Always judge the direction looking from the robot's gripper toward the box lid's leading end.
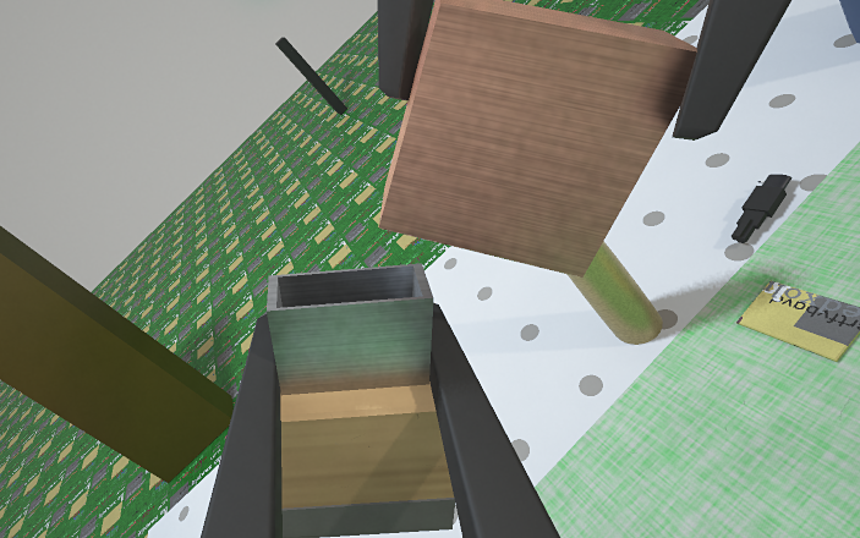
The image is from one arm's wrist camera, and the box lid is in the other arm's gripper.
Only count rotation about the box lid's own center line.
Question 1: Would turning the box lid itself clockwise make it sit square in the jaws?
Yes

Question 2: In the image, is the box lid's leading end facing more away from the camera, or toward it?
Away
